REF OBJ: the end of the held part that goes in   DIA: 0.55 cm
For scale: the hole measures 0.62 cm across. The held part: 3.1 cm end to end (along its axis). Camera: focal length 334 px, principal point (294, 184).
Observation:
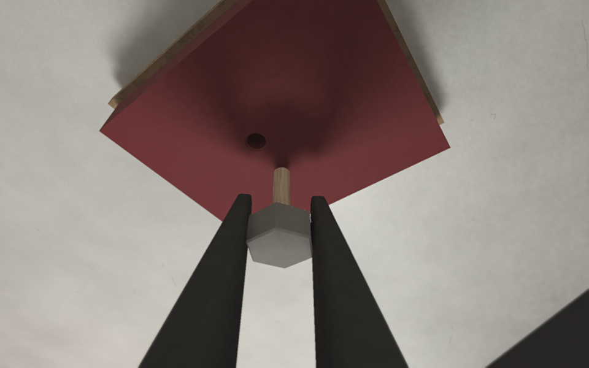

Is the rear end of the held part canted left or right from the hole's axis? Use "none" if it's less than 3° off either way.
none

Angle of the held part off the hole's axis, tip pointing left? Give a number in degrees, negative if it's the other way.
1

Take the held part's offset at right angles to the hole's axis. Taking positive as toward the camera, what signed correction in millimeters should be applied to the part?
+9.8 mm

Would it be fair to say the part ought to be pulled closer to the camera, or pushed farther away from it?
pulled

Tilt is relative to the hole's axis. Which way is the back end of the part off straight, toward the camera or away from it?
Away from the camera, by 2°.

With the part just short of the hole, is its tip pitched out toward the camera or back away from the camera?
Out toward the camera
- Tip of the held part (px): (281, 173)
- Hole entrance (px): (256, 142)
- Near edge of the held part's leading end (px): (282, 167)
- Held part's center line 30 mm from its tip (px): (280, 248)
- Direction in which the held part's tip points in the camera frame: [-0.02, -0.71, 0.70]
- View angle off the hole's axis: 37°
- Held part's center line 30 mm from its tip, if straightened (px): (279, 246)
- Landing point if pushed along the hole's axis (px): (281, 167)
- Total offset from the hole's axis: 13.4 mm
